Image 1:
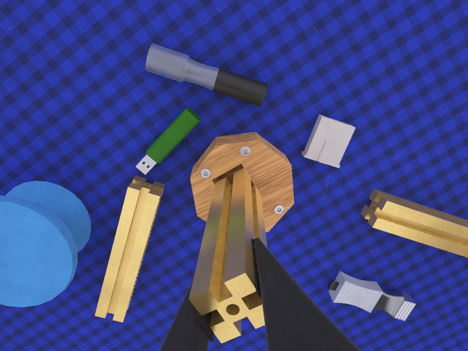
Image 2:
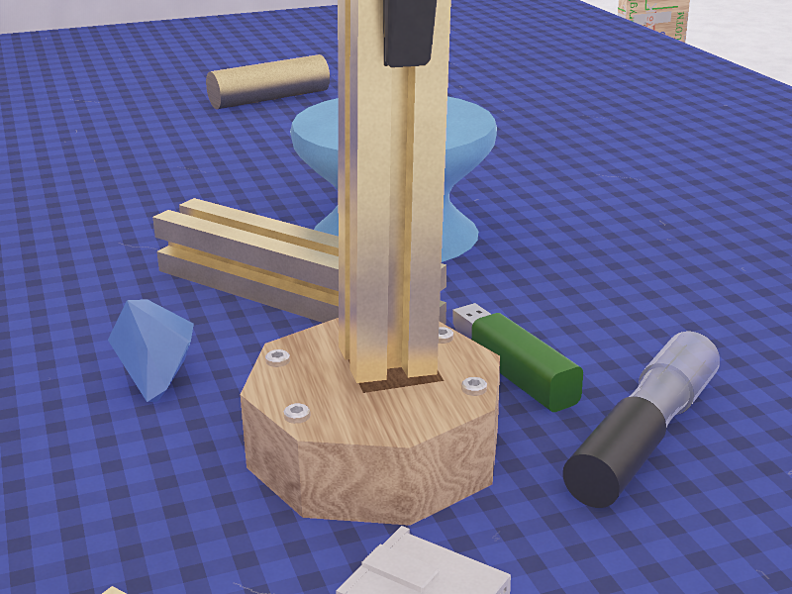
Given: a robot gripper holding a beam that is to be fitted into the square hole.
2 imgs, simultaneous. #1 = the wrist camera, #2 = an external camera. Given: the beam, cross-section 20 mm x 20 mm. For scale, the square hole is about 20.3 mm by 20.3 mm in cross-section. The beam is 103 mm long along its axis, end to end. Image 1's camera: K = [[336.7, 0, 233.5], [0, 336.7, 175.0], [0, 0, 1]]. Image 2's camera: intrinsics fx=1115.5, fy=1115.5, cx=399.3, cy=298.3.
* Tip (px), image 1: (238, 188)
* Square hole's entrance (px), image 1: (234, 185)
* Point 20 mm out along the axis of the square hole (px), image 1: (236, 199)
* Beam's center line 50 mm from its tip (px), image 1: (236, 228)
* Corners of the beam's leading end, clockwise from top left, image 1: (215, 182), (244, 167), (260, 194), (232, 209)
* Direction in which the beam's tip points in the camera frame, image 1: [0.03, -0.33, 0.94]
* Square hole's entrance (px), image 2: (393, 366)
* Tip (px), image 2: (386, 360)
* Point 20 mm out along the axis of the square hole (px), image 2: (392, 295)
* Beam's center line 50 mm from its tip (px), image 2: (390, 165)
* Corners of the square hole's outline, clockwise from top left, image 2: (344, 353), (421, 342), (444, 380), (363, 393)
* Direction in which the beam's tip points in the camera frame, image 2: [-0.02, 0.92, 0.40]
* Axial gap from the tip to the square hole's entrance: 2.7 mm
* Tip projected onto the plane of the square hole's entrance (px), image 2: (386, 369)
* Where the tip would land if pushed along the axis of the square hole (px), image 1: (238, 187)

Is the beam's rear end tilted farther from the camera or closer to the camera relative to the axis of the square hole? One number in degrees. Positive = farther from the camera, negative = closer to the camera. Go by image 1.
-1

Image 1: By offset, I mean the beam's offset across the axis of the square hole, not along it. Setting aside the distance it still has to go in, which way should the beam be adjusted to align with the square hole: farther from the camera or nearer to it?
Nearer

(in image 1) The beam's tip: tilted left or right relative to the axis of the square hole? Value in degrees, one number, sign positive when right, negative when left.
+3

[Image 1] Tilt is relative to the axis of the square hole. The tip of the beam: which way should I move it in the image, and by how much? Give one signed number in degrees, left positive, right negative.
3°

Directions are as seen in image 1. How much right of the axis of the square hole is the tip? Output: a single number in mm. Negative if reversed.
+1.8

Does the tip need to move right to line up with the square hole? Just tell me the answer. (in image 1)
No

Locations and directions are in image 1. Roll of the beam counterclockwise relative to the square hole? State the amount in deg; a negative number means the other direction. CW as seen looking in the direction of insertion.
0
